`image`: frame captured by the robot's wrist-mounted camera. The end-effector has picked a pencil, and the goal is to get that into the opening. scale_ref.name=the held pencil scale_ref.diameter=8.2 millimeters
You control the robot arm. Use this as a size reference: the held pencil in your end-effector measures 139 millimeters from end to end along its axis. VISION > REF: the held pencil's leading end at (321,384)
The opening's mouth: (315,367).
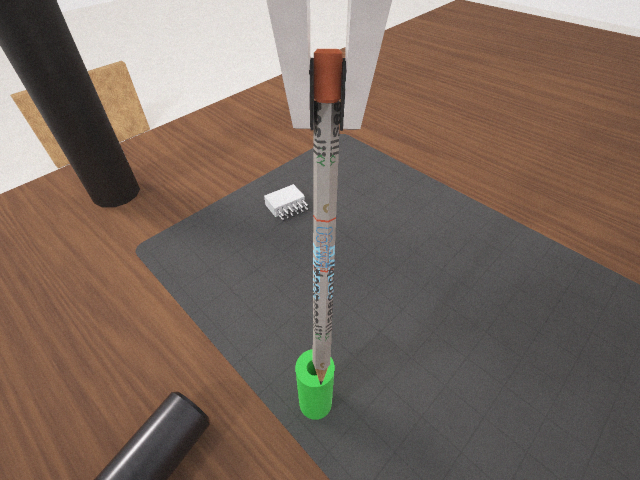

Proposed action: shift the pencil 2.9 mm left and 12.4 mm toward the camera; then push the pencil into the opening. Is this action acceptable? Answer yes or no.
No. That move goes the wrong way. Tilt the pencil's tail end 18 degrees toward the camera, pivoting on its bottom. Shift the pencil 2.9 mm left and 12.4 mm away from the camera. Then guide it straight in.

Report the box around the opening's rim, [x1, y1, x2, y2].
[306, 359, 323, 375]

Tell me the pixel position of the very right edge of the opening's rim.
(323,367)

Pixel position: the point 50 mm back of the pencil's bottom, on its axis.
(322,299)

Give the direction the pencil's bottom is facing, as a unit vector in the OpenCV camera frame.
[-0.01, 0.87, 0.49]

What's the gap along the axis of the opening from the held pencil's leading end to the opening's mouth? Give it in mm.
10.2 mm

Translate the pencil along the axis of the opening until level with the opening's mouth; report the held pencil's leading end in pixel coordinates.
(320,392)

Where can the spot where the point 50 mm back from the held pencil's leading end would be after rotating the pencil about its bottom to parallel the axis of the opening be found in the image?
(321,331)
